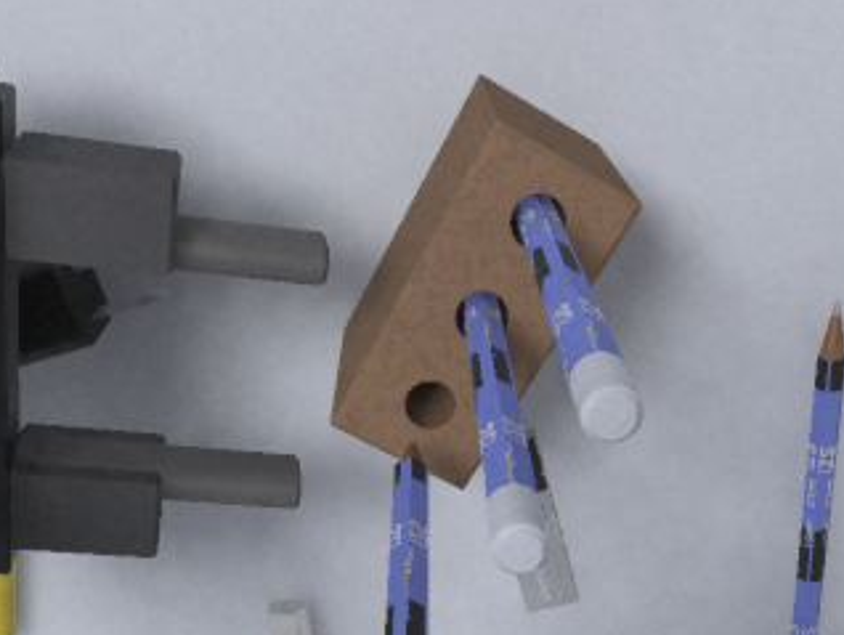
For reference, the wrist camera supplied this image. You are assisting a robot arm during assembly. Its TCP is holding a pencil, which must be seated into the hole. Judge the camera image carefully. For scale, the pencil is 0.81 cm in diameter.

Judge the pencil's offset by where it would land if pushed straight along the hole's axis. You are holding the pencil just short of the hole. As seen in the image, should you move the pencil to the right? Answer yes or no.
Yes
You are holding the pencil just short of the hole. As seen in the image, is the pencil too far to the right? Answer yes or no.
No
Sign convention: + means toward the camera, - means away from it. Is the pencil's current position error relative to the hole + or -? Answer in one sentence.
The error is -.
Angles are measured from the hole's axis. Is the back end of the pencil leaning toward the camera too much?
No
